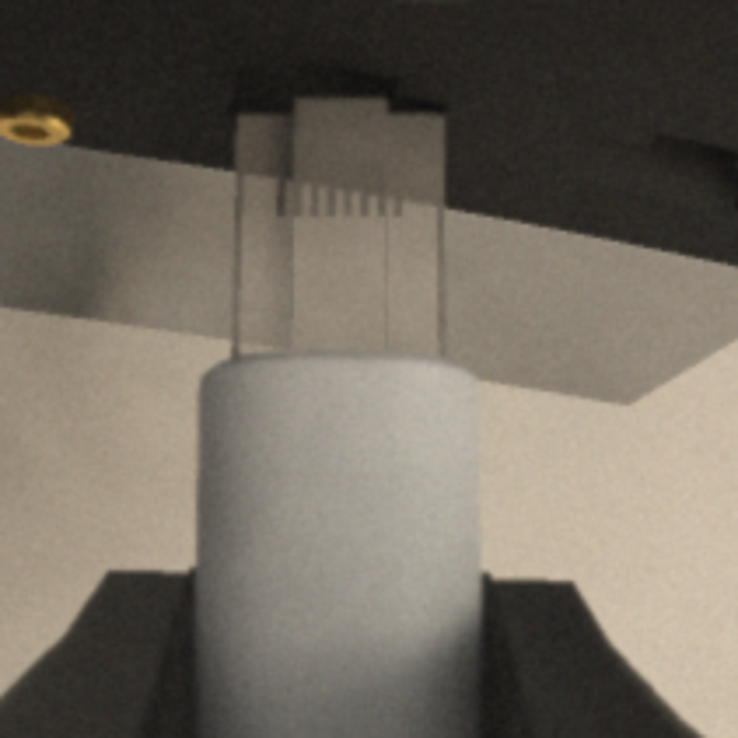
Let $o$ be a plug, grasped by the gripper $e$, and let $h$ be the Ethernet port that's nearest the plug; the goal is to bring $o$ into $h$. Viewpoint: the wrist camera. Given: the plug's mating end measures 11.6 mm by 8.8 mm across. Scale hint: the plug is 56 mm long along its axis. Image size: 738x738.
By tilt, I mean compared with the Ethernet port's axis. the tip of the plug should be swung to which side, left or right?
right
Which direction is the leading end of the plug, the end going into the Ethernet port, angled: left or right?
left
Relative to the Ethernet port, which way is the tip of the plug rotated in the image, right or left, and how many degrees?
Left, 6.5 degrees
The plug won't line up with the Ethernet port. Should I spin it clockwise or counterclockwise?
Spin it 10.0° clockwise.
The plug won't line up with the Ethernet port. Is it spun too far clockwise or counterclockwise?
It's spun 10.0° too far counterclockwise.
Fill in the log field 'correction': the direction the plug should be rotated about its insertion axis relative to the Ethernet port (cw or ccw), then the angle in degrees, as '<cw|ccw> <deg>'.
cw 10.0
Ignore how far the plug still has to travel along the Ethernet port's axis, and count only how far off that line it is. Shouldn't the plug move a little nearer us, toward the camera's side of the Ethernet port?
No
